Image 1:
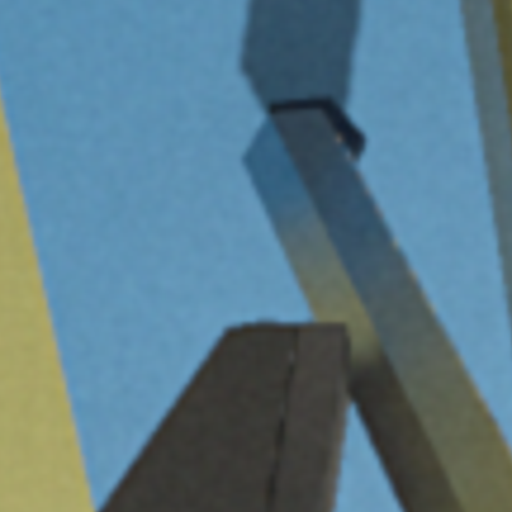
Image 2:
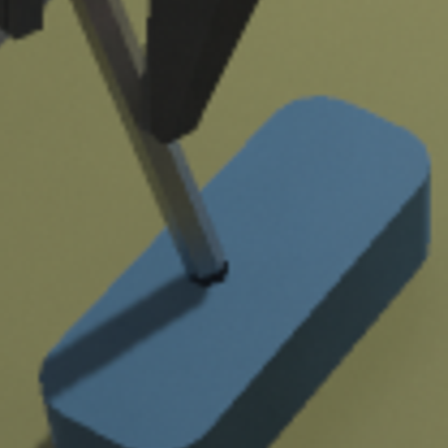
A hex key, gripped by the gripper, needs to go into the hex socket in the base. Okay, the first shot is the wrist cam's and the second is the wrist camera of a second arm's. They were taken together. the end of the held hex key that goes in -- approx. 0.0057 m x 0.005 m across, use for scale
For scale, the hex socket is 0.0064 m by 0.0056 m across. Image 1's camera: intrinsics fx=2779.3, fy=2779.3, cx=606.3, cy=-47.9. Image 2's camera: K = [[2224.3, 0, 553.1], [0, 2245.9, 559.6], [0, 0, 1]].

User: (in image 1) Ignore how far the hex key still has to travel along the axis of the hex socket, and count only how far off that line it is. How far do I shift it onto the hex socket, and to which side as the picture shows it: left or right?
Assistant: 1 mm to the right
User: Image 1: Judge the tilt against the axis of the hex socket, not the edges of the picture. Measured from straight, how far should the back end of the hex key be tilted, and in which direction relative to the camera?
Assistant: 7°, away from the camera
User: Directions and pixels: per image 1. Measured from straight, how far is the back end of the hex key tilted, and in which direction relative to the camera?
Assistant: 7°, toward the camera
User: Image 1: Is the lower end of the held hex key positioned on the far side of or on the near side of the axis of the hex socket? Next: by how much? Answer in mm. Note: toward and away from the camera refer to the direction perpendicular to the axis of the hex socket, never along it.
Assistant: 0 mm
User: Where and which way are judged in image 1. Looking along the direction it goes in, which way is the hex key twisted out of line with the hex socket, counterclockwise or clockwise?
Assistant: It's twisted 9° clockwise out of line.
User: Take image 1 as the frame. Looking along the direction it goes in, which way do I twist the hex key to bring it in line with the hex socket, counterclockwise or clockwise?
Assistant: Twist it 9° counterclockwise.
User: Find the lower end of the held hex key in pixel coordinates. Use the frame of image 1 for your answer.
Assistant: (293, 151)
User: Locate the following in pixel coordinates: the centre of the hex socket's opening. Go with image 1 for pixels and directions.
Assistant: (309, 146)
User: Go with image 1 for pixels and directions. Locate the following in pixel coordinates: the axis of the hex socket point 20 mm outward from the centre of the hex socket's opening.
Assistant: (266, 331)
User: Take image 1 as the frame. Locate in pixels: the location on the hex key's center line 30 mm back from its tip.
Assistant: (426, 417)
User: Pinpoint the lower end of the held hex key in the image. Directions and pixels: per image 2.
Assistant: (206, 266)
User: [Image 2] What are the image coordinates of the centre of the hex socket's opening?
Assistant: (206, 270)
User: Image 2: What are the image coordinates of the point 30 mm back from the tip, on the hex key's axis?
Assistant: (129, 82)
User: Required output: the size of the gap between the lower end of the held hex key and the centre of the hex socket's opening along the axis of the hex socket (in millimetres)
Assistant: 2 mm
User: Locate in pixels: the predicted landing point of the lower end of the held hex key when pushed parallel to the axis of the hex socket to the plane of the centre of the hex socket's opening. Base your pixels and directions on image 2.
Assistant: (207, 275)
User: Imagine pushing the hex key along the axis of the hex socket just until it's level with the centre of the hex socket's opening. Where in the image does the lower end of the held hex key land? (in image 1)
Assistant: (297, 137)
